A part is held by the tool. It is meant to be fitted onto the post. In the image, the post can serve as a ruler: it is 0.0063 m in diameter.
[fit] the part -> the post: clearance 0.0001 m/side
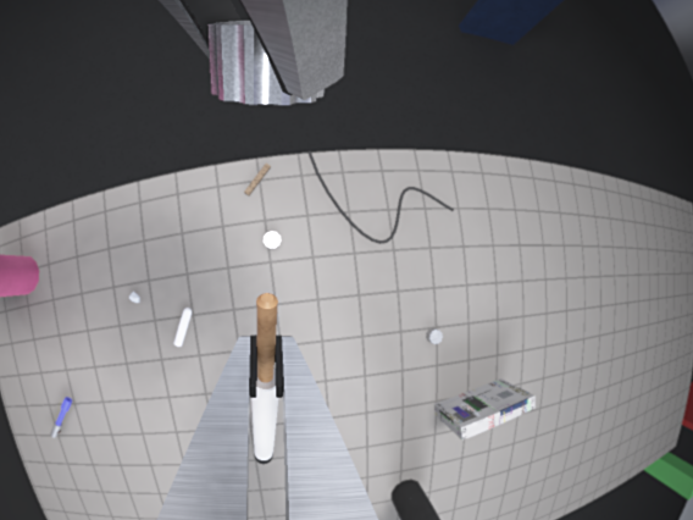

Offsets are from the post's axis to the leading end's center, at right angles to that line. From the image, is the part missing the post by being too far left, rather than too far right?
Yes
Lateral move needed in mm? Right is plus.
1 mm
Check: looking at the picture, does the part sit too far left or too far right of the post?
Too far left
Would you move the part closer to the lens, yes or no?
Yes
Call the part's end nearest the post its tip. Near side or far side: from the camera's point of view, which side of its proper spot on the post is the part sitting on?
Far side
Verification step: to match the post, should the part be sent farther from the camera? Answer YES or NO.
NO
